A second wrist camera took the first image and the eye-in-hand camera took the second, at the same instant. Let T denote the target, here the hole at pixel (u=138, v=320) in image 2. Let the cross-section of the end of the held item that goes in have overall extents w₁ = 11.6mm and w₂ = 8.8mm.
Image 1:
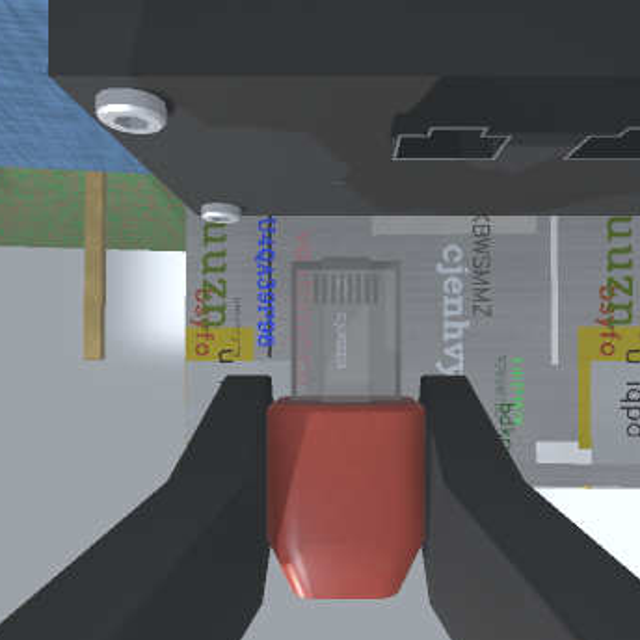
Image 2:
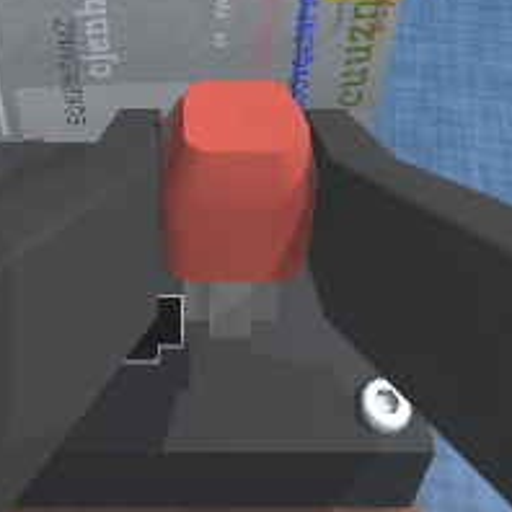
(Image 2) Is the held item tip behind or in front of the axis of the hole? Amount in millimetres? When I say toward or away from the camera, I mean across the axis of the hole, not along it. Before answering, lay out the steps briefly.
Image 2: leading end at (228, 297), hole at (138, 320)
Image 1: leading end at (346, 265), hole at (448, 148)
Let g be the gap along the axis, d the offset away from image 2's camera, and s the offset to the right in image 2
s ≈ 12.4 mm
In image 2 it looks 1.6 mm out along the axis: 0.48 g + 0.87 d - 0.09 s = 1.6
In image 1 it looks 11.7 mm out along the axis: 0.94 g + 0.34 d - 0.06 s = 11.7
Solving: g = 15.1 mm, d = -5.2 mm
Answer: In front, 5.2 mm
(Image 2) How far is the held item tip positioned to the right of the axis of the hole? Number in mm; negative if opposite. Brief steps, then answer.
Leading end at (228, 297), hole at (138, 320)
Gap along the axis ≈ 15.1 mm
Pushed straight in, it lands at (224, 355)
Its miss has a component of 85.6 px to the right
Scale that way ≈ 6.91 px/mm
Offset = 85.6 / 6.91 = 12.4 mm
Answer: 12.4
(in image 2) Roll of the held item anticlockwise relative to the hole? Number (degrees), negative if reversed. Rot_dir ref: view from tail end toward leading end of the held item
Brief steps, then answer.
Across its leading end, its midline runs from (183, 297) to (272, 297)
Matched to the hole, that would run from (183, 297) to (272, 297)
So it's rolled about 0°
Answer: 0
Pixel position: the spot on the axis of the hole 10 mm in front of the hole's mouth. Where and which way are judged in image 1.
(449, 230)
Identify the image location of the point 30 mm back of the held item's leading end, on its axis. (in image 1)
(346, 535)
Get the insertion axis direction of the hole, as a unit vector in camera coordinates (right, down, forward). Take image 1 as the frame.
[0.00, -1.00, 0.02]
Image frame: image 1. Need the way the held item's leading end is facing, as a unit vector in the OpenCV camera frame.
[0.00, -1.00, 0.02]
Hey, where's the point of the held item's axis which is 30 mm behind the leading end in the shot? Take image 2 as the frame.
(236, 145)
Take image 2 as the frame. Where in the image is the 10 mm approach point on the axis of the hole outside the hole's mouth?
(136, 283)
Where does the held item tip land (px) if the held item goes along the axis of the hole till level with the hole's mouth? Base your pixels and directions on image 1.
(346, 131)
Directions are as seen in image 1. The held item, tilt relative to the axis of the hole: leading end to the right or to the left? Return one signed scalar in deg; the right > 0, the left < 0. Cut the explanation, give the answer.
0
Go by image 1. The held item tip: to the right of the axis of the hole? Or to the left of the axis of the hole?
Left
